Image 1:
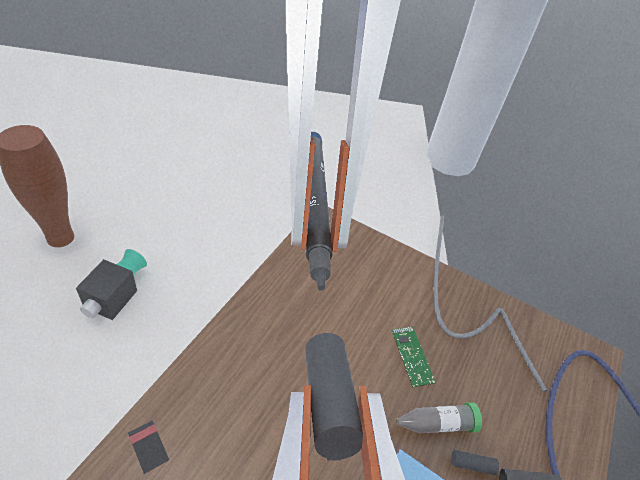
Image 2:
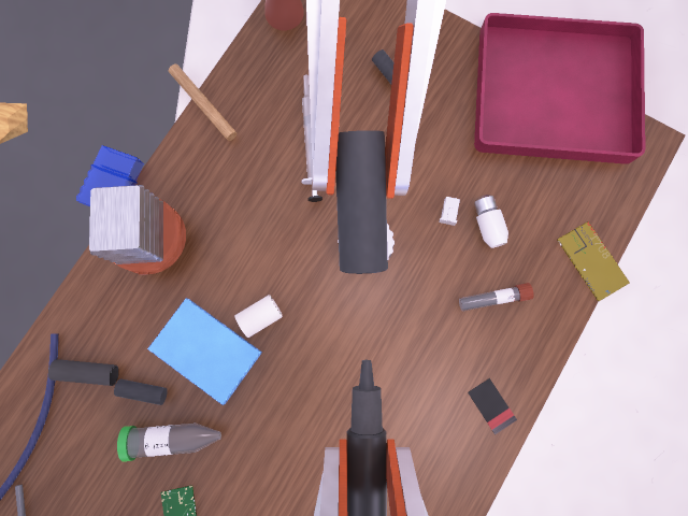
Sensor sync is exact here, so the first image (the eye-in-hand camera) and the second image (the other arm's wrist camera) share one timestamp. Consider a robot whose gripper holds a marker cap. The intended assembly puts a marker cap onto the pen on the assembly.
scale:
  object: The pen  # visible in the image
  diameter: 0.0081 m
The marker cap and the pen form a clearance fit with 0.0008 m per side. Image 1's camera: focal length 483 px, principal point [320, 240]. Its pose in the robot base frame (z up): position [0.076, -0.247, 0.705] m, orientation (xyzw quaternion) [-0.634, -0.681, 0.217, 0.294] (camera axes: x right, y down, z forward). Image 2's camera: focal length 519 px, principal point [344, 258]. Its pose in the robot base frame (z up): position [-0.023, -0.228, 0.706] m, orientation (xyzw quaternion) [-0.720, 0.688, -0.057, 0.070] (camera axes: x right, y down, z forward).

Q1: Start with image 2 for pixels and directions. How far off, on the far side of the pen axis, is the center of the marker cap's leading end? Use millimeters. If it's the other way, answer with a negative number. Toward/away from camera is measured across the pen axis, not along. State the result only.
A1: 3.5
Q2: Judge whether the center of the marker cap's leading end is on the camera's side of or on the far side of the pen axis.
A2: far side
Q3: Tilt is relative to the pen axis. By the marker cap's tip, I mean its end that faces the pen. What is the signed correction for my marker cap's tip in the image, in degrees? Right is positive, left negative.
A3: -2°
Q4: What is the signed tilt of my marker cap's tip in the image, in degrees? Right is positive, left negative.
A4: 2°
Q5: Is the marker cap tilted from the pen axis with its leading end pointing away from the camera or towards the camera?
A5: away
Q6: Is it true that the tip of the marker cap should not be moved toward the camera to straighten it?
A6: No
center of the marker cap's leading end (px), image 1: [325, 347]
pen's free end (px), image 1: [321, 288]
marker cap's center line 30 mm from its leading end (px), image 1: [337, 427]
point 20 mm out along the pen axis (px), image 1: [324, 332]
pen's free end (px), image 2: [366, 360]
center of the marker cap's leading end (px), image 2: [363, 269]
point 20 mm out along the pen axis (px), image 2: [366, 281]
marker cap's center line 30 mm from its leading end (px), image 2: [360, 153]
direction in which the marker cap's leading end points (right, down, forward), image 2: [0.04, 0.99, 0.14]
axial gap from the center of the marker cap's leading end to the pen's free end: 23.1 mm
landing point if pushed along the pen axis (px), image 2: [363, 358]
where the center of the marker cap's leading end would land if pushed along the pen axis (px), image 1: [321, 295]
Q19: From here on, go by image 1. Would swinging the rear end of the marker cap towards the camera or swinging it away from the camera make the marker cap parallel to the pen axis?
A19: away
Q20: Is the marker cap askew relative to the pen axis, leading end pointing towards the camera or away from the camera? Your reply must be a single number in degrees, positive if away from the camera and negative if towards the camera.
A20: 9
